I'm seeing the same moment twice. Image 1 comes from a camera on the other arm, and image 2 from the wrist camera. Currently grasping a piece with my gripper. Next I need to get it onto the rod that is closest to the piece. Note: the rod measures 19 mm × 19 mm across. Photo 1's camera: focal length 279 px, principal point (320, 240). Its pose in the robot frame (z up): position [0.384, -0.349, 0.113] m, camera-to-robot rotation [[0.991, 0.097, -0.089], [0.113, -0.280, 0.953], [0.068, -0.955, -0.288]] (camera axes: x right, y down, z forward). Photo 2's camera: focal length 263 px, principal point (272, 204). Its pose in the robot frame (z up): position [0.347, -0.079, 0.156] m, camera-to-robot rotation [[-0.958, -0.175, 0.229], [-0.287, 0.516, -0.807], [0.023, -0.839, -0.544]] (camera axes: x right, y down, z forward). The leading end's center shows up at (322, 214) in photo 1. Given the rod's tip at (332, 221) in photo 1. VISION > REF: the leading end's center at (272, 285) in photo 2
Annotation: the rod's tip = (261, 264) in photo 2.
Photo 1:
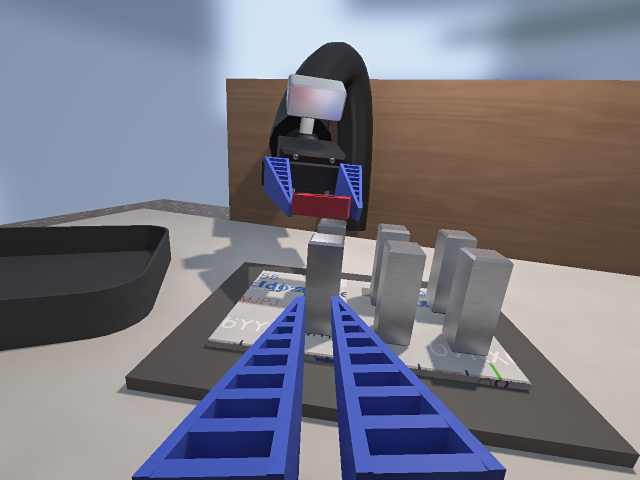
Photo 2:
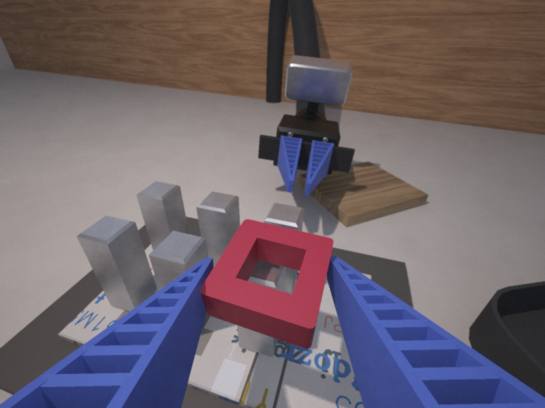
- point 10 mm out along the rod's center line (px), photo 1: (334, 207)
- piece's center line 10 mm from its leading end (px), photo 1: (323, 200)
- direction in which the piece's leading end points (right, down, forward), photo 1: [-0.08, 0.98, 0.19]
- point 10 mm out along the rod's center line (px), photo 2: (261, 247)
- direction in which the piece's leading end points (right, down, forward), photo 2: [0.00, 0.78, 0.62]
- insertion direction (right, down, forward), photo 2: [-0.02, 0.84, 0.54]
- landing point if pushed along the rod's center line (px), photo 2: (272, 288)
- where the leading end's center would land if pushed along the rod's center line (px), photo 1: (322, 217)
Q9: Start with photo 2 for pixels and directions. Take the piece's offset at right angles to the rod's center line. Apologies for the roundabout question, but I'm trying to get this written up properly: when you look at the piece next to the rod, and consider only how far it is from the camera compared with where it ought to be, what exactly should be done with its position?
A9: Move it farther from the camera
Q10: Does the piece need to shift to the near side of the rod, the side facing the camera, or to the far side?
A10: far
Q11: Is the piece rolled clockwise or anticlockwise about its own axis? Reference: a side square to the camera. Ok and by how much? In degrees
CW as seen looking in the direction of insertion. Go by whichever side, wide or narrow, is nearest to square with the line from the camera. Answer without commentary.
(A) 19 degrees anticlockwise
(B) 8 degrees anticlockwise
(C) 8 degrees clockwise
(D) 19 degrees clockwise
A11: D
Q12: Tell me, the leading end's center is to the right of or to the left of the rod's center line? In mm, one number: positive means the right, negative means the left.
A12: 4.9
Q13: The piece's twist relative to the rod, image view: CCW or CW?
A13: CW
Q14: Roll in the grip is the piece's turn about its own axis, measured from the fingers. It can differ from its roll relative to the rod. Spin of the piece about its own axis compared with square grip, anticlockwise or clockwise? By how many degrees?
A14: 20 degrees clockwise
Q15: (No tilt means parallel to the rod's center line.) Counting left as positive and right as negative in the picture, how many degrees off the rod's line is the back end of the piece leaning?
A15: 2°
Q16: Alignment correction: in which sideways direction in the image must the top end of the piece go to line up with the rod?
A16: Right
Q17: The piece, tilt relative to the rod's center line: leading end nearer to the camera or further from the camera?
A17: further
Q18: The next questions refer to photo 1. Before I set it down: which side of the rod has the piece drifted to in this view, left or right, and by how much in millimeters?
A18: Left, 7.8 millimeters
